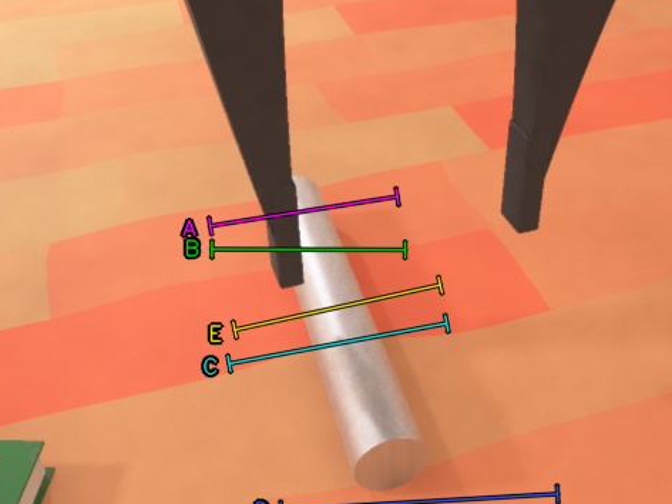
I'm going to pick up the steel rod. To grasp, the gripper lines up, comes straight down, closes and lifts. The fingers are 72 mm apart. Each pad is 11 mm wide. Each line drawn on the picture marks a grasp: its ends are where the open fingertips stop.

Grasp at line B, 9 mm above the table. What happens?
It swings in the fingers, since they grip too far from its center of mass.
